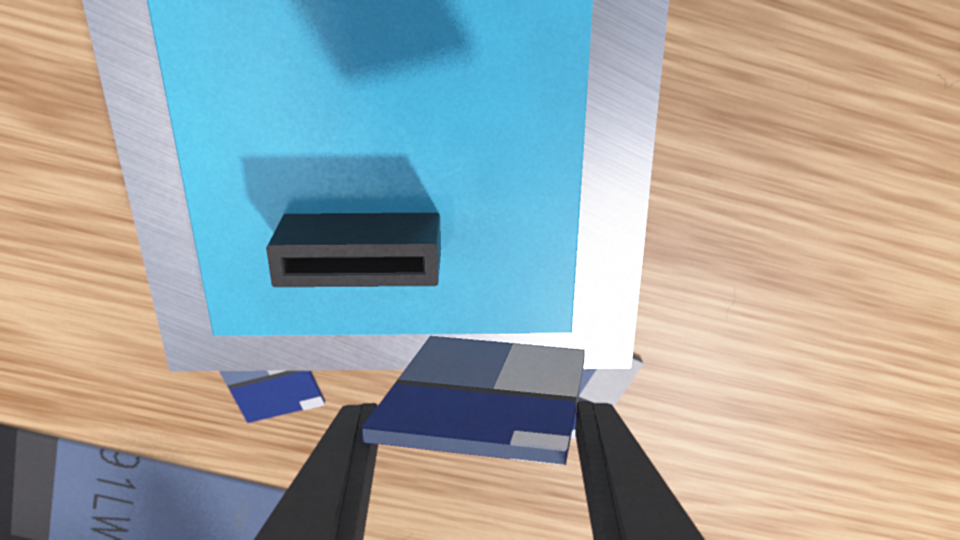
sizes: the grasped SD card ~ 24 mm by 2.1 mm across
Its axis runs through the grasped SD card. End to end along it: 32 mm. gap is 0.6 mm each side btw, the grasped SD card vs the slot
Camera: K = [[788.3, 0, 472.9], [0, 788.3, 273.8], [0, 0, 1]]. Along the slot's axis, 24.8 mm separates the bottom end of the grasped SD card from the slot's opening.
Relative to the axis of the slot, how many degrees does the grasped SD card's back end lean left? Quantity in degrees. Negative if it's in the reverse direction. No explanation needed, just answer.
13.1

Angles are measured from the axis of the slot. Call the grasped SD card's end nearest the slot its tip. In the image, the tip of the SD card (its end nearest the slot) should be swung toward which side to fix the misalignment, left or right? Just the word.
left

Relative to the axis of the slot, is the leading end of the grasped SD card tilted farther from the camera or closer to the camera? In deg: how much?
11.3 degrees farther

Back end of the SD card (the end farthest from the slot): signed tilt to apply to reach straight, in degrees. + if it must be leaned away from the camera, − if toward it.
11.3°

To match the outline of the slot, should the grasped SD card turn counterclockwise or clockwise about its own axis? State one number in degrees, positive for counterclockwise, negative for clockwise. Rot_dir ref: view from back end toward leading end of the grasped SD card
0.0
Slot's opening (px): [353, 266]
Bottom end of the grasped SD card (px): [506, 348]
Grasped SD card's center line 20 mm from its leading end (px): [481, 402]
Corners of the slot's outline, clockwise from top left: [282, 258], [422, 257], [423, 273], [284, 274]
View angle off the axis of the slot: 29.1 degrees
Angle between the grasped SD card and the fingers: 17.3 degrees
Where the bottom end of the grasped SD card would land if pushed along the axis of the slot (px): [501, 271]
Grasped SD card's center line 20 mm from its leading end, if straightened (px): [512, 433]
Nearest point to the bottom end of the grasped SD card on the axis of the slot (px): [331, 342]
